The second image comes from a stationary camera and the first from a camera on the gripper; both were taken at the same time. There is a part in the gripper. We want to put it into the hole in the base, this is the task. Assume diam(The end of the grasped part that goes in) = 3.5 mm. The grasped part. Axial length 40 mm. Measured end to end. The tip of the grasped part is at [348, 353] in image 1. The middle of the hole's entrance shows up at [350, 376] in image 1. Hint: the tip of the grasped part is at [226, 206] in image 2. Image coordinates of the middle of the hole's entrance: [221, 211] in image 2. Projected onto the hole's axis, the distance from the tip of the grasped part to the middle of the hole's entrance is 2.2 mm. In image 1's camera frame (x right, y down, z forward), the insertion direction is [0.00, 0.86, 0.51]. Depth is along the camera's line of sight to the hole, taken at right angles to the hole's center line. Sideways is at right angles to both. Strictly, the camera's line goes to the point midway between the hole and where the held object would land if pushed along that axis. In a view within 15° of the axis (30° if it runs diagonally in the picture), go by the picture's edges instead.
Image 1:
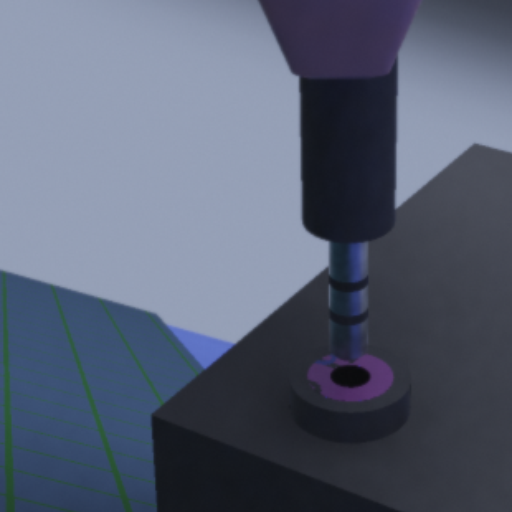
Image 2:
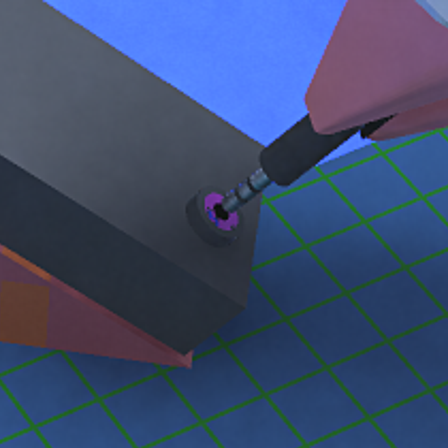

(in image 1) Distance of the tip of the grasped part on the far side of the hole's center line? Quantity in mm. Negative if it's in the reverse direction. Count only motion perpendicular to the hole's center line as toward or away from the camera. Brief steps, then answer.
Image 1: tip at [348, 353], hole at [350, 376]
Image 2: tip at [226, 206], hole at [221, 211]
Let g be the gap along the axis, d the offset away from image 1's camera, and s the offset to the right in image 1
s ≈ -0.2 mm
In image 1 it looks 2.1 mm out along the axis: 0.82 g + 0.57 d = 2.1
In image 2 it looks 1.4 mm out along the axis: 0.8 g - 0.51 d + 0.31 s = 1.4
Solving: g = 2.2 mm, d = 0.6 mm
=> +0.6
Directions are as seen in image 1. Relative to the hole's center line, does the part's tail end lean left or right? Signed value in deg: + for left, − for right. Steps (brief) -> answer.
Tip at [348, 353]
20 mm back along its center line: [348, 158]
If it were straight, that would be at [351, 156]
The difference has a component of 2.9 px left
At about 11.84 px/mm, that's 2.9 / 11.84 = 0.2 mm
Its tail end leans asin(0.2 / 20) = 1° that way, so its tip points right
=> +1
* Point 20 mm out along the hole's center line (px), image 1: [353, 182]
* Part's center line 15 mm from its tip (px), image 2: [280, 164]
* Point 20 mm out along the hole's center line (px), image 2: [290, 154]
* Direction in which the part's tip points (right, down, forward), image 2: [-0.57, 0.39, 0.72]
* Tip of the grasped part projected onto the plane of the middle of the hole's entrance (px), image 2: [219, 212]
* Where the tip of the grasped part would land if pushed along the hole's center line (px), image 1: [348, 373]
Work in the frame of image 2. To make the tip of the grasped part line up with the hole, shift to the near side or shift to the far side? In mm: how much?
0.6 mm to the far side
